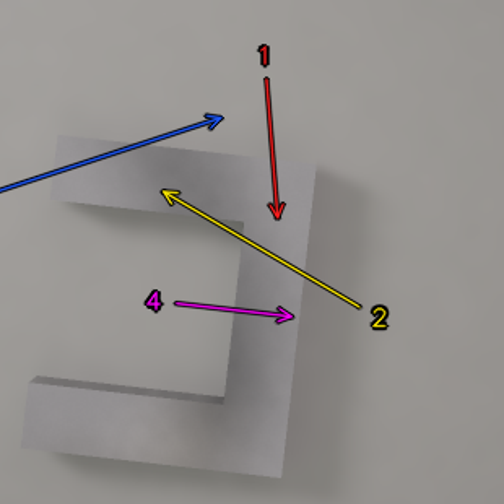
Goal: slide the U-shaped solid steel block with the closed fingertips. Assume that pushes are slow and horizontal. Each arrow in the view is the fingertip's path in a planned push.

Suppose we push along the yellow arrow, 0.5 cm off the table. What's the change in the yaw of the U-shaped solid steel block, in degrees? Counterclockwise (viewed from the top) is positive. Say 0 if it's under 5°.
37
